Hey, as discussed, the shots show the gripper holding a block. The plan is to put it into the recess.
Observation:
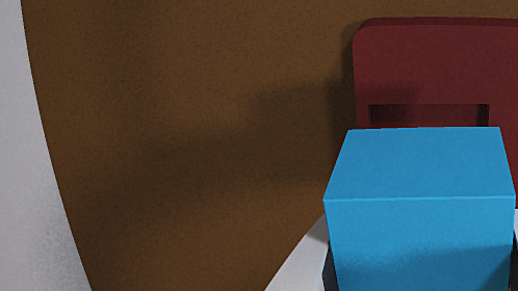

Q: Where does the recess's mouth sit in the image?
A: [428, 157]
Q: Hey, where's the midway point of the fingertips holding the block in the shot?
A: [423, 229]
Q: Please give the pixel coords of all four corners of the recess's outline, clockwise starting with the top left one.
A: [367, 104], [489, 104], [483, 206], [373, 207]
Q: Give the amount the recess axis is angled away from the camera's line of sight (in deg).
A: 27°
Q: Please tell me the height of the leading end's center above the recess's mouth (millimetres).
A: 65.0 mm
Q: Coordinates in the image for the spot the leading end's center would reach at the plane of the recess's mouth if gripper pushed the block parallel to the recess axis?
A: [426, 122]
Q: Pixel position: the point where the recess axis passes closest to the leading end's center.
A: [428, 233]
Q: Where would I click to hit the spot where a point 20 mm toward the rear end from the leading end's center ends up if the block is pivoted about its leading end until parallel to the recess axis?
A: [425, 222]
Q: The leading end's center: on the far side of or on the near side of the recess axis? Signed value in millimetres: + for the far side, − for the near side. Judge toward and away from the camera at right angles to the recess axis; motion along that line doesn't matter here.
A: -18.8
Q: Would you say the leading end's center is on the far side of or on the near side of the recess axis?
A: Near side
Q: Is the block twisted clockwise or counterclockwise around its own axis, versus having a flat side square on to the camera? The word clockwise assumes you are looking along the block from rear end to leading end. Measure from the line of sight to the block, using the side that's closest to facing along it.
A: Counterclockwise
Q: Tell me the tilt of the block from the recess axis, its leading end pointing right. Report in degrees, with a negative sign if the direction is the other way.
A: 1
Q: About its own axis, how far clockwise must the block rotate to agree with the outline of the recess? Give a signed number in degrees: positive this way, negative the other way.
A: 2
